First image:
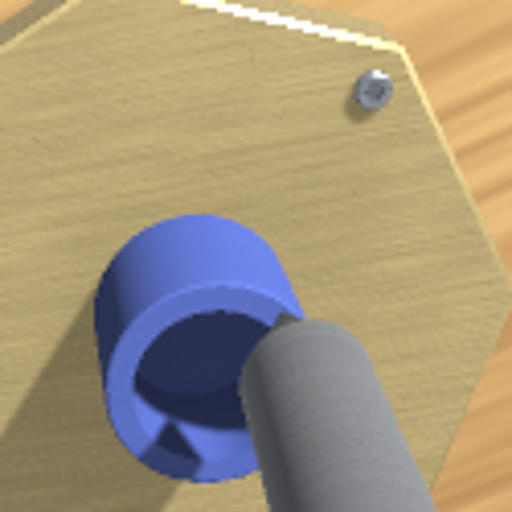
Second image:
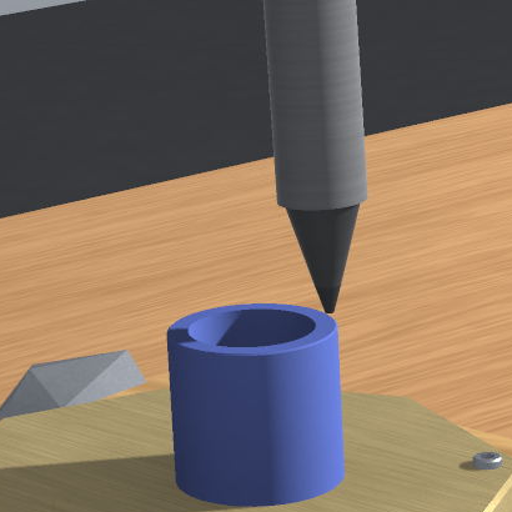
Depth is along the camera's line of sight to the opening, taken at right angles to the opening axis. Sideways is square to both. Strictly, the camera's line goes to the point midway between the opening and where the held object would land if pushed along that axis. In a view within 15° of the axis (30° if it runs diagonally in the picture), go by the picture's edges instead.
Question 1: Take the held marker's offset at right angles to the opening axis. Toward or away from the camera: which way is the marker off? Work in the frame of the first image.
Toward the camera
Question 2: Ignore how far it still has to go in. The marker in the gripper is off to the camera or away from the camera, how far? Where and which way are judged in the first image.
To the camera, 8.1 mm.
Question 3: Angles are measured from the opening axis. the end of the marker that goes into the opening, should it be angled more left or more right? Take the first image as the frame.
left
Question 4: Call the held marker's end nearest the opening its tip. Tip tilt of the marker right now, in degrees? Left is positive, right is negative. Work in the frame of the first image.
-2°
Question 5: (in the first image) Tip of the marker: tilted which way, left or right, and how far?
2° to the right
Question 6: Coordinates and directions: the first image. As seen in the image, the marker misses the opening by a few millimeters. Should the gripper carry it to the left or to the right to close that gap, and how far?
To the left, 13.6 mm
